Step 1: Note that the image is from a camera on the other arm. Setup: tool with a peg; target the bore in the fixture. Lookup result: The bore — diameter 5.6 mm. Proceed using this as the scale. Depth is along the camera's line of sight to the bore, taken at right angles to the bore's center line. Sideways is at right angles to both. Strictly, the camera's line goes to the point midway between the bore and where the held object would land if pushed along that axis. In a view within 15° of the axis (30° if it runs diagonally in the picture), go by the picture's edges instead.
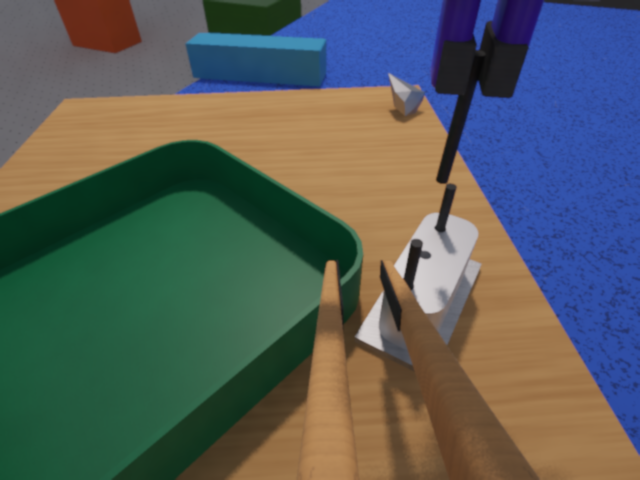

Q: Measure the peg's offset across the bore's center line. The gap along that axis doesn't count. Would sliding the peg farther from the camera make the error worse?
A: Yes

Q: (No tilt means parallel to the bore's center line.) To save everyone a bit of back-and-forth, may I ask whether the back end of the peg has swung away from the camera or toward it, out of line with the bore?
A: Toward

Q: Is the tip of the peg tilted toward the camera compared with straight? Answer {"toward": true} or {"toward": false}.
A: {"toward": false}

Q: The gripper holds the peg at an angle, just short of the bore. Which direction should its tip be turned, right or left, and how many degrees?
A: Right, 1.7 degrees

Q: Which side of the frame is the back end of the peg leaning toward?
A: Right
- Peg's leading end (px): [441, 180]
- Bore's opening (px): [425, 254]
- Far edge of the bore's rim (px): [426, 250]
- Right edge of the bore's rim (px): [431, 256]
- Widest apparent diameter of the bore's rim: 13 px
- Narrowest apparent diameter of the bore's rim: 9 px
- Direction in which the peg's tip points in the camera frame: [0.00, 0.69, 0.72]
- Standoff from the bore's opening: 37.5 mm
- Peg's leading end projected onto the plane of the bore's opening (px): [425, 249]
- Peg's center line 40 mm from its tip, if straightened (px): [467, 73]
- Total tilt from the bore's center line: 2.8 degrees
